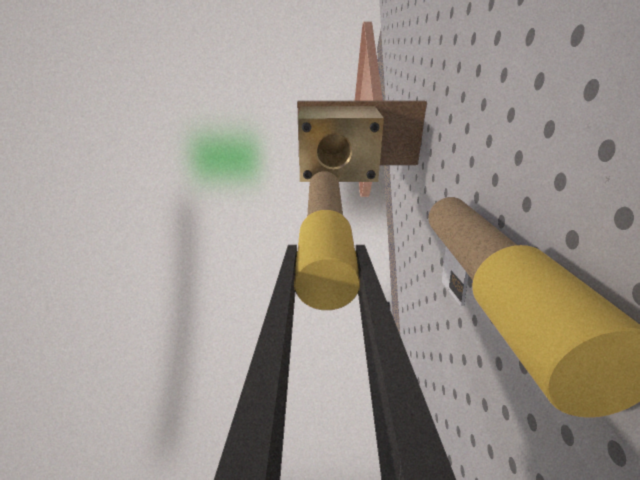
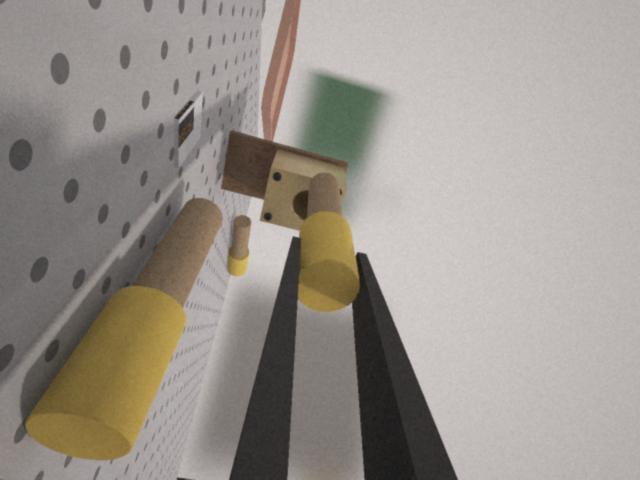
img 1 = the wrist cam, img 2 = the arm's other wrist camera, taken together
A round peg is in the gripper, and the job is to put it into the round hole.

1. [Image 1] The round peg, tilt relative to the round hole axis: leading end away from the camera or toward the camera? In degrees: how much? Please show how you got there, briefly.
If it were straight, the round peg would be seen about 22° from end-on
It's seen about 21° from end-on
Its tail end leans 22 - 21 = 1° toward the camera, so its leading end points away from the camera
Answer: away, 1 degree

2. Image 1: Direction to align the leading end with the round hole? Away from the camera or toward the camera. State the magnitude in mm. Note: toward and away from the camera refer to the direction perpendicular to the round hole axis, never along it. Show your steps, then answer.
Image 1: leading end at (324,185), round hole at (333,151)
Image 2: leading end at (324,186), round hole at (307,205)
Let g be the gap along the axis, d the offset away from image 1's camera, and s the offset to the right in image 1
s ≈ -8.0 mm
In image 1 it looks 20.9 mm out along the axis: 0.29 g + 0.96 d + 0.05 s = 20.9
In image 2 it looks -14.0 mm out along the axis: 0.41 g - 0.91 d - 0.09 s = -14.0
Solving: g = 8.0 mm, d = 19.8 mm
Answer: toward, 19.8 mm

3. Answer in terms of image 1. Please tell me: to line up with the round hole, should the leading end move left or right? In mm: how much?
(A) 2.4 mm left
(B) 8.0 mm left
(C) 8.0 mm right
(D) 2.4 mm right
C
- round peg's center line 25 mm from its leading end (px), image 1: (324,200)
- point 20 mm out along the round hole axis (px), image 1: (334,161)
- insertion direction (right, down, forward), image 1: [0.00, -0.50, 0.86]
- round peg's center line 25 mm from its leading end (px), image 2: (324,201)
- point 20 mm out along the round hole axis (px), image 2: (306,218)
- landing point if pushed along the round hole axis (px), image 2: (324,182)
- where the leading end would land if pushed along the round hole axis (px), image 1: (324,180)
